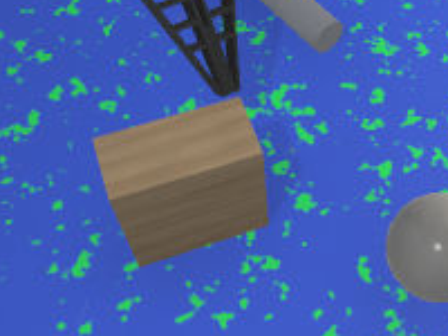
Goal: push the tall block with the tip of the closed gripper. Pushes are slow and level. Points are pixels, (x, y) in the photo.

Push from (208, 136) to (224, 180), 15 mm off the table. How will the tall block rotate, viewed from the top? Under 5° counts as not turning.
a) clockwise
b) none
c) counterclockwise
a

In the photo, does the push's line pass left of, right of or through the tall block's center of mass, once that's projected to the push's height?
Right of it

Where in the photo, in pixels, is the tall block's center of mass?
(187, 185)
